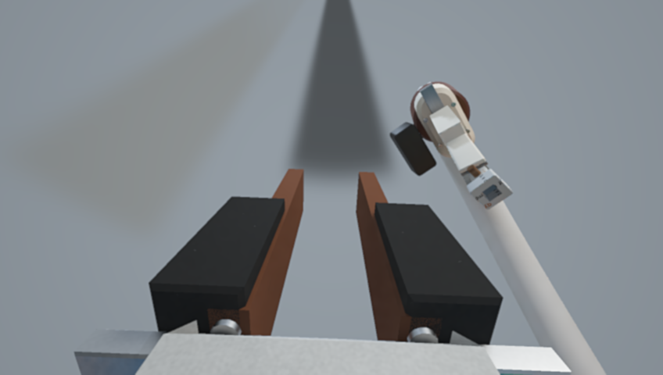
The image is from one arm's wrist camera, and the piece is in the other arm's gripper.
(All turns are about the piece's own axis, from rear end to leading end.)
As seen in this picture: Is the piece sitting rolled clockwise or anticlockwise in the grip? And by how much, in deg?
Anticlockwise, 14°
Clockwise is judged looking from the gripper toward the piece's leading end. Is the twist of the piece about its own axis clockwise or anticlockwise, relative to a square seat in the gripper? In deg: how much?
Clockwise, 14°
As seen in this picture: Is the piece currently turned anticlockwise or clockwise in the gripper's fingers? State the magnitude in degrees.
Anticlockwise, 14°
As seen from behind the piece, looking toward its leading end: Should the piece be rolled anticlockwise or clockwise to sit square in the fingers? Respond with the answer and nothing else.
Anticlockwise
